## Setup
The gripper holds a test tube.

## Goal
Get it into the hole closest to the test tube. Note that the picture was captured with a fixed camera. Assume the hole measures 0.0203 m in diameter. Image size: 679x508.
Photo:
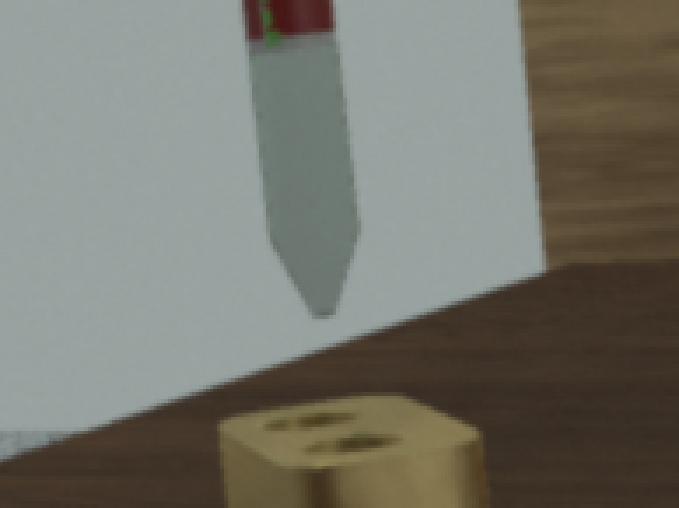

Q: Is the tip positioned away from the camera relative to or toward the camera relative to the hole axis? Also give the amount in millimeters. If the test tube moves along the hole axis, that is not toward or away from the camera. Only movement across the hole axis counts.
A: Unclear from this view: probably between 11 mm toward and 5 mm away. A closer look or another angle would help.

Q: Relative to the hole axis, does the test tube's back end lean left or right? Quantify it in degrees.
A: Left, 0.7 degrees

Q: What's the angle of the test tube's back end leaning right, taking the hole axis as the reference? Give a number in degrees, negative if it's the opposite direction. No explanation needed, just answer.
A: -0.7

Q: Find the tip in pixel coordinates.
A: [323, 315]

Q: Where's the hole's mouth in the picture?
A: [351, 441]

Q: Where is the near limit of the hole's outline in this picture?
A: [352, 451]

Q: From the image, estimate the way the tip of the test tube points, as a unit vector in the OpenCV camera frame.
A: [0.11, 0.99, 0.02]

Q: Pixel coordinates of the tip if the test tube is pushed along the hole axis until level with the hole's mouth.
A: [337, 446]

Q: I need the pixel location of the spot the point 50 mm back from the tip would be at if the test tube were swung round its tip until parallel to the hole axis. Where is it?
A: [297, 59]
